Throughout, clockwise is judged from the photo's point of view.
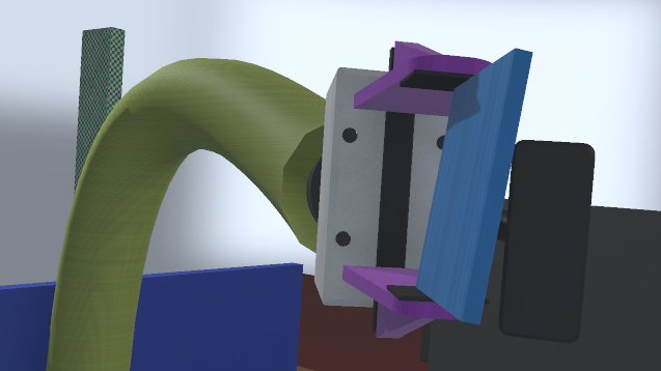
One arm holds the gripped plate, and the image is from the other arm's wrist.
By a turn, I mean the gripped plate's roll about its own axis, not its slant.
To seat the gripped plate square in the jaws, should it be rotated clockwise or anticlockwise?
anticlockwise
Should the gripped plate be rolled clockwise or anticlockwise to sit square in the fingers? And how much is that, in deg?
anticlockwise, 7 deg
